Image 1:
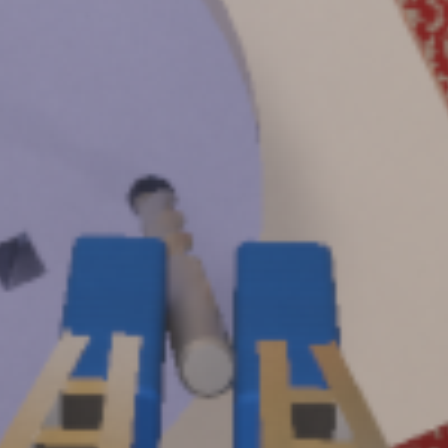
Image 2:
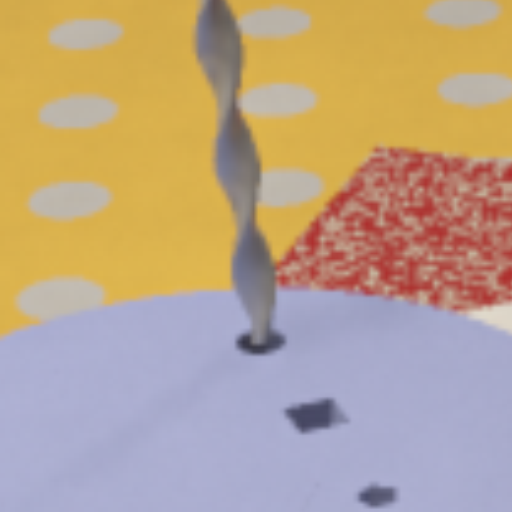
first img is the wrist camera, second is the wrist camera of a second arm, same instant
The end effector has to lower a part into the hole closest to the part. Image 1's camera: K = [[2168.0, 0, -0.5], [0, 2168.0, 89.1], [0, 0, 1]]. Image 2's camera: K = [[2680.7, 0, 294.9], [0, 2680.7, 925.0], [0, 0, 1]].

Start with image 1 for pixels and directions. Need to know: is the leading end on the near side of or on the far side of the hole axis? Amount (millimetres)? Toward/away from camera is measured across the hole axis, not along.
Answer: 0 mm
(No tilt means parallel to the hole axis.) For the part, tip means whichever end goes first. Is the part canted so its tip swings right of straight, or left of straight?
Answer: Left
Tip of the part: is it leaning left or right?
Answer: Left.
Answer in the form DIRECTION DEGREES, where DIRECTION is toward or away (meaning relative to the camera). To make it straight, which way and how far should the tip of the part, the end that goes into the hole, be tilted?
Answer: toward 6
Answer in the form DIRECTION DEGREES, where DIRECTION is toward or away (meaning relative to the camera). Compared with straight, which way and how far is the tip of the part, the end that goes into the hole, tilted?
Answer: away 6
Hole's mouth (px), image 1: (152, 198)
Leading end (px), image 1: (156, 201)
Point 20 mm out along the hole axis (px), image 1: (145, 254)
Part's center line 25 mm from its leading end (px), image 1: (171, 248)
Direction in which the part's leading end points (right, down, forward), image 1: [0.02, -0.12, 0.99]
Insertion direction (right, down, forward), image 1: [0.10, -0.22, 0.97]
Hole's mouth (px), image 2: (260, 342)
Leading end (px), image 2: (262, 336)
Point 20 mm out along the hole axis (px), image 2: (247, 152)
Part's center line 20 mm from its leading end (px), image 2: (233, 141)
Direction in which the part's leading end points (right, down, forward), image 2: [0.14, 0.81, 0.57]
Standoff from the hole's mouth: 0 mm
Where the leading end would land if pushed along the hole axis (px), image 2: (263, 339)
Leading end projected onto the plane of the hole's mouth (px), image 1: (156, 200)
